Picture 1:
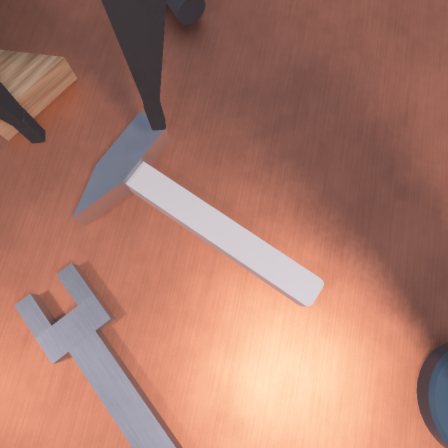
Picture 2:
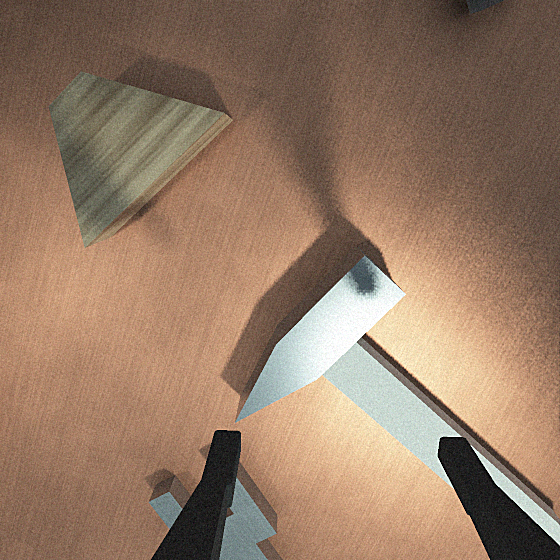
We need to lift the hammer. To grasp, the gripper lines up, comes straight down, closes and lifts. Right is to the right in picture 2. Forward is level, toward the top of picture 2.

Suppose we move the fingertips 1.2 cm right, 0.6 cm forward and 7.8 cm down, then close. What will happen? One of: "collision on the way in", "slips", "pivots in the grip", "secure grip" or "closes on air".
collision on the way in

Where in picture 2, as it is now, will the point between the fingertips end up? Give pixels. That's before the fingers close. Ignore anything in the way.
(345, 341)
